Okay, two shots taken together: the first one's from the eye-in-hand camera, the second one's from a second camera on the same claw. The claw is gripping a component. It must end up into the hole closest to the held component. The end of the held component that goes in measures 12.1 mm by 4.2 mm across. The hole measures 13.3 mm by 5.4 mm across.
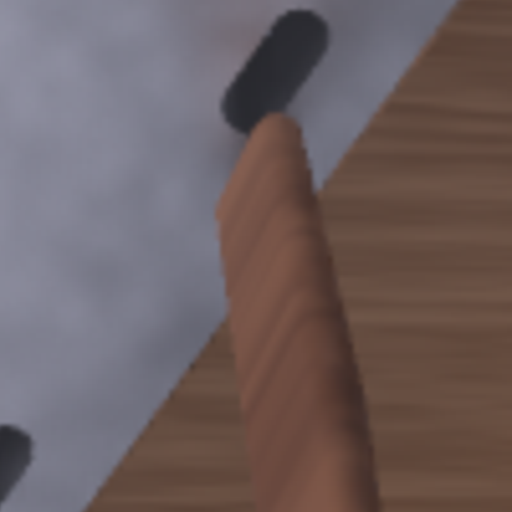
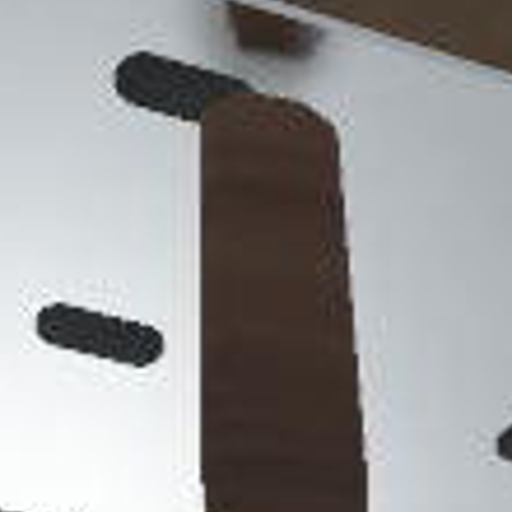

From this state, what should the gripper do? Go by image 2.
Swing the component's back end 4 deg to the far side, pivoting on its leading end. Roll it 8 deg clockwise, as seen from its back end. Shift the component 7.2 mm left. Then push it straight in.
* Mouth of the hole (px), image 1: [275, 72]
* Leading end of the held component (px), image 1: [255, 156]
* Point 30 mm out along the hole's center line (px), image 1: [278, 209]
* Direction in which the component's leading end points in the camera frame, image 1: [-0.10, -0.36, 0.93]
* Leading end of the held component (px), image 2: [268, 108]
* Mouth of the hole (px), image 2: [186, 92]
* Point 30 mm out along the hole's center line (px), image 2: [192, 303]
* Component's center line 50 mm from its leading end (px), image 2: [284, 459]
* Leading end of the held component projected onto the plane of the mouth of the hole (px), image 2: [267, 91]
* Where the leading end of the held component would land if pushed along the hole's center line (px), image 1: [255, 144]
